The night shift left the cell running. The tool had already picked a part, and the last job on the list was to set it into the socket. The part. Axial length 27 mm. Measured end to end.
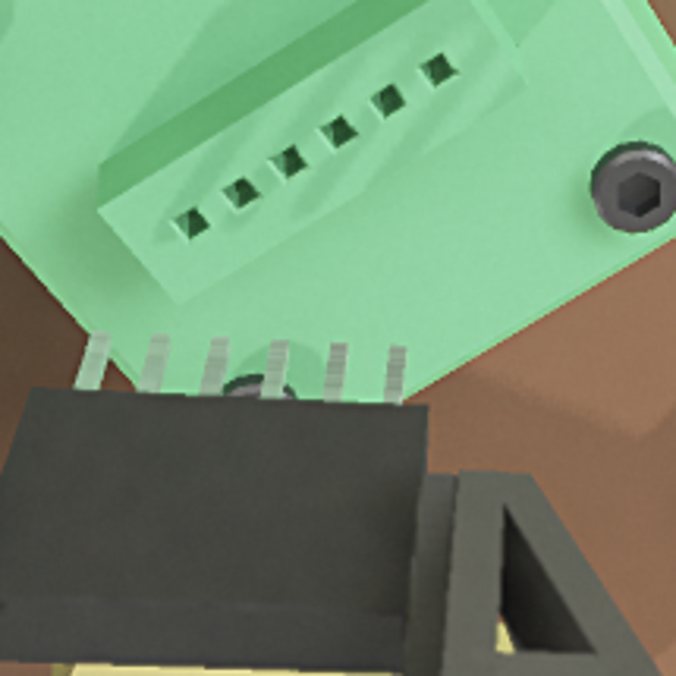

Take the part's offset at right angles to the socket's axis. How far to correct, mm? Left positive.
-4.6 mm
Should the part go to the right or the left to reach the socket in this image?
The right
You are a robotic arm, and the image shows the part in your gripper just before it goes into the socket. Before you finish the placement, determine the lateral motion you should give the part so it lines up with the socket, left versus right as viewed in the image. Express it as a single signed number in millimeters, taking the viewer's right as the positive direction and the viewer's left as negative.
+4.6 mm
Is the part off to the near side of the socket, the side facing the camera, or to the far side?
far
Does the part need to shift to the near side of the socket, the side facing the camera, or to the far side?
near
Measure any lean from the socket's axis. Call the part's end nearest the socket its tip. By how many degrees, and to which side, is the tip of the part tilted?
8° to the right
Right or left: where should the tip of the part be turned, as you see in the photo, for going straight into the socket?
left
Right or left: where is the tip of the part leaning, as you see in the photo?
right
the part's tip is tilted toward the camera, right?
yes
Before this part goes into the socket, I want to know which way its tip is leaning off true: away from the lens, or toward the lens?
Toward the lens
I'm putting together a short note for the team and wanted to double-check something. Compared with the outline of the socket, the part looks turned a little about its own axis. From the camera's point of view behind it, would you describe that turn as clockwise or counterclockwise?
Clockwise
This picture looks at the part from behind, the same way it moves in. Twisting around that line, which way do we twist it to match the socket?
Counterclockwise.
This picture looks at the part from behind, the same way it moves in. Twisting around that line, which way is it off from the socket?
Clockwise.
